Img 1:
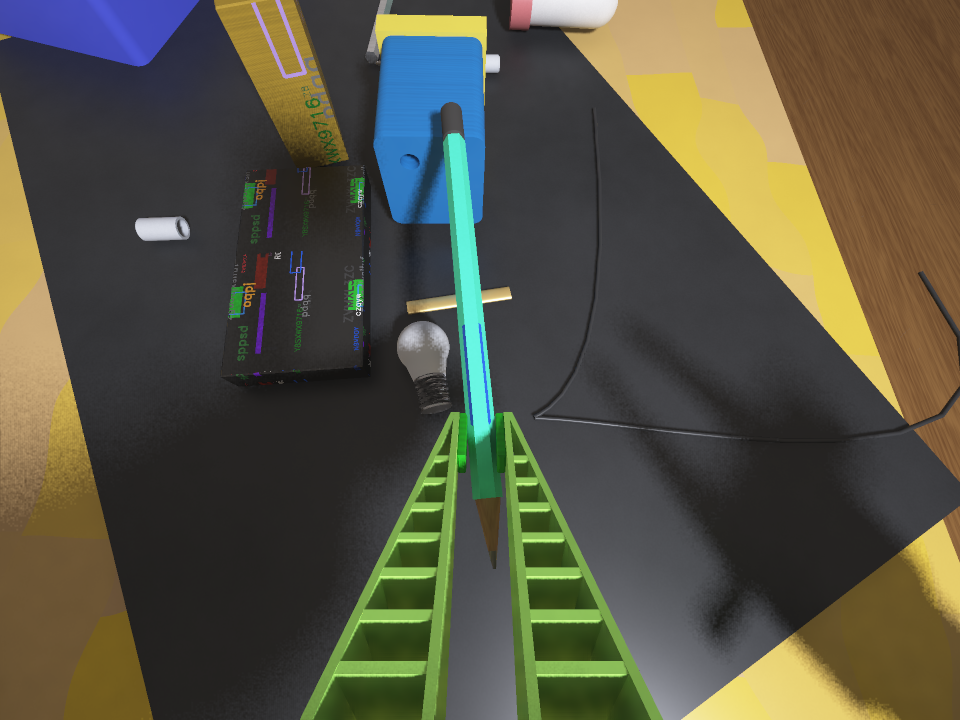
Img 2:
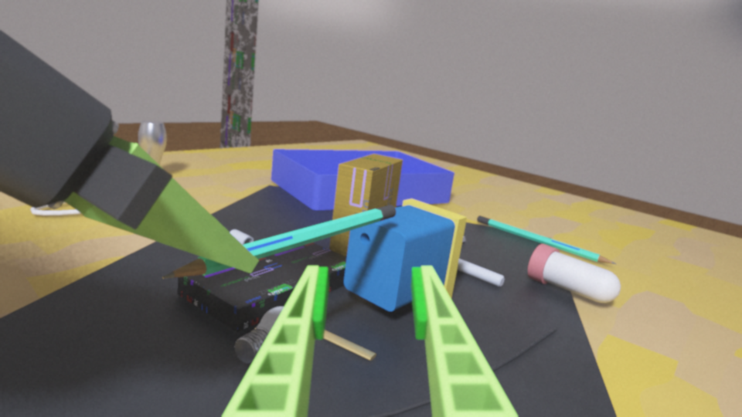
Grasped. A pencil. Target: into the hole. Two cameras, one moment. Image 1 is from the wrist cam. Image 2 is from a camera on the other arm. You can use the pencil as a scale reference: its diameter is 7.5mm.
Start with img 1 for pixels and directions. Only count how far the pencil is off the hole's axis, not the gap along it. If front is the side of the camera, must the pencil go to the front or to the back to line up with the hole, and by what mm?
To the back, 26 mm.

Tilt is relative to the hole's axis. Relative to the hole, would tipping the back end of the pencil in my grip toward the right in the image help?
No

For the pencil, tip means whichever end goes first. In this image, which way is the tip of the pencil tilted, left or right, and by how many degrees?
Left, 4 degrees

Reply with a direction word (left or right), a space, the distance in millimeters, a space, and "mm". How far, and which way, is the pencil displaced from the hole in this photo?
right 15 mm

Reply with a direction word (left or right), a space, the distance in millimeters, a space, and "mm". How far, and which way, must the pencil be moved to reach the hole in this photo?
left 15 mm
